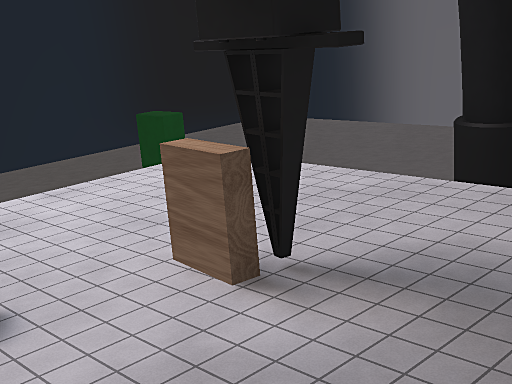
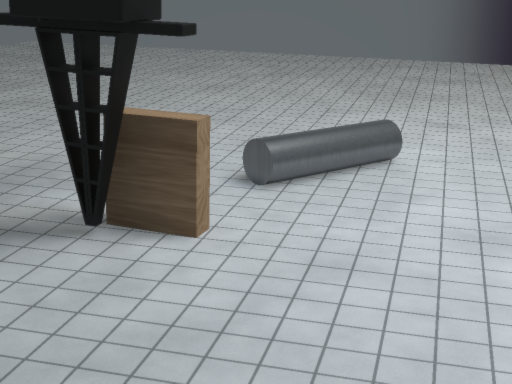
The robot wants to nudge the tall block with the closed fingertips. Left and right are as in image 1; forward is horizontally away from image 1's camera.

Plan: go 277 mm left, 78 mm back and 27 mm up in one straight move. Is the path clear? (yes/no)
no
